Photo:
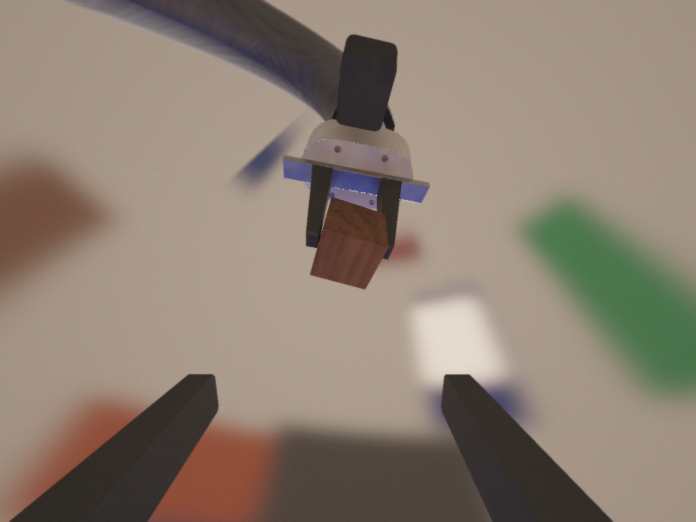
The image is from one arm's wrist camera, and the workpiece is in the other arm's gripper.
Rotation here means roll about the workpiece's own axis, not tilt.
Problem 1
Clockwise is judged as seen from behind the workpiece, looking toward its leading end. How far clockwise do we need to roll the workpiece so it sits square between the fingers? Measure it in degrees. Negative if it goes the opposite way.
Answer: +8
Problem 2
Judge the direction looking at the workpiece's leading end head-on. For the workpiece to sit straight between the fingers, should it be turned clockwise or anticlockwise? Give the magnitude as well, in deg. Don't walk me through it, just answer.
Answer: anticlockwise, 8°
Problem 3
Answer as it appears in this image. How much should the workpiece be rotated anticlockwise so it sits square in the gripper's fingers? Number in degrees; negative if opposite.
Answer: +8
